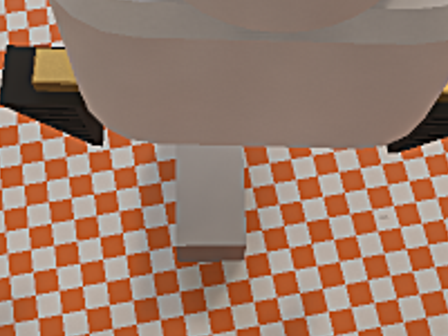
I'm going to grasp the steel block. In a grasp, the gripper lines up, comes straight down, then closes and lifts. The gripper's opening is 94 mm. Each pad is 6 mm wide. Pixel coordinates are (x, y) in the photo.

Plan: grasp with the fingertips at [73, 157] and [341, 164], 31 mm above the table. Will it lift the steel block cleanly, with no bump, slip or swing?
No
